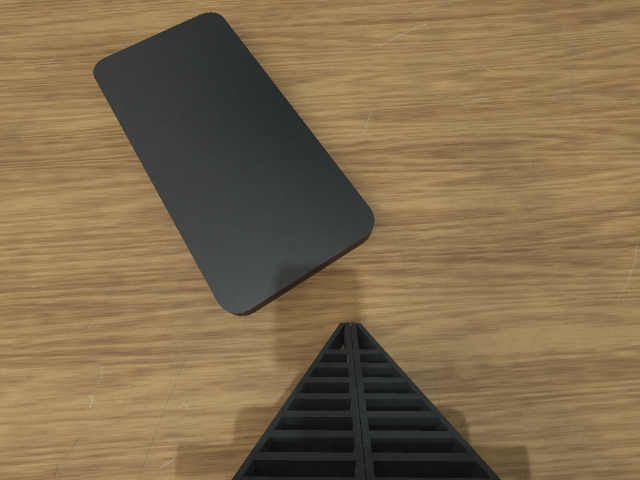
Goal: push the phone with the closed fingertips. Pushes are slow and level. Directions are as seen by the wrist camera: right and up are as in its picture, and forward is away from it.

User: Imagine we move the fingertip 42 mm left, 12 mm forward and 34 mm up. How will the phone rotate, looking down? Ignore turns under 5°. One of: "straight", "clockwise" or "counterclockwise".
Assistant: clockwise

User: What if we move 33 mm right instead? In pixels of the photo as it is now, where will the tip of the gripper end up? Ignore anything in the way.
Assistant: [434, 332]
